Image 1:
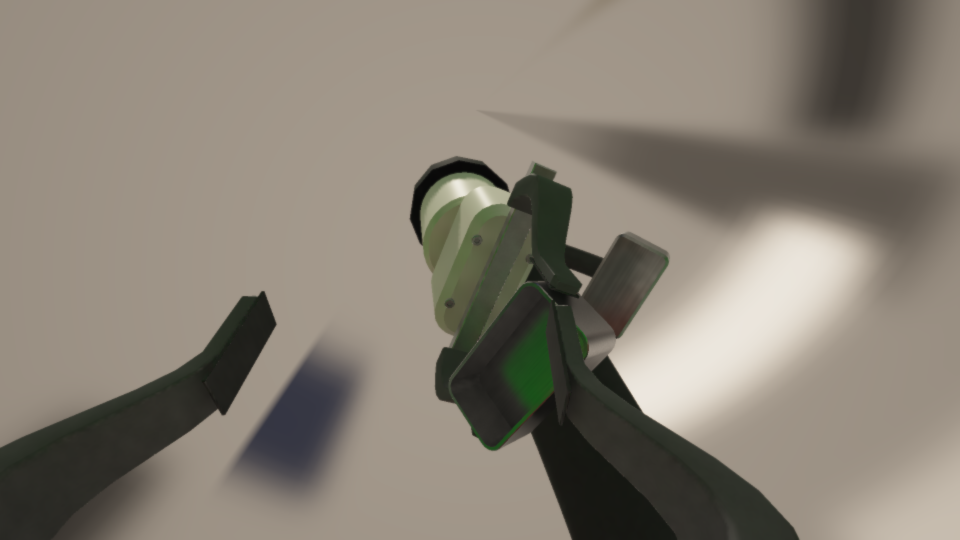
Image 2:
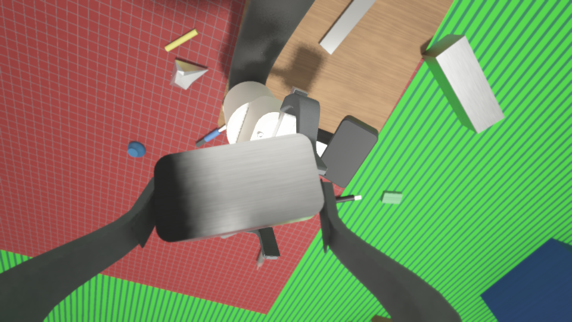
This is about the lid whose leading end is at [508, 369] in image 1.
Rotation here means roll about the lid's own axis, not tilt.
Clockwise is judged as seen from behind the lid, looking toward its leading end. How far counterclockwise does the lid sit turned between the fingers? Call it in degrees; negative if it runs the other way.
12.1
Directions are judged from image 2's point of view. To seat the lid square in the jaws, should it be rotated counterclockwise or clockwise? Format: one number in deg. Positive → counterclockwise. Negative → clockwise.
-12.1
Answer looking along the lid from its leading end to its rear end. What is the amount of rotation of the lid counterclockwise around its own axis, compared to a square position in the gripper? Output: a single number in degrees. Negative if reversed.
-12.1
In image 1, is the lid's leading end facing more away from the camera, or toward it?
toward
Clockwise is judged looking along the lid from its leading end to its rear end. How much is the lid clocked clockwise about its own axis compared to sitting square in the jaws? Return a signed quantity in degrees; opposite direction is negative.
12.1
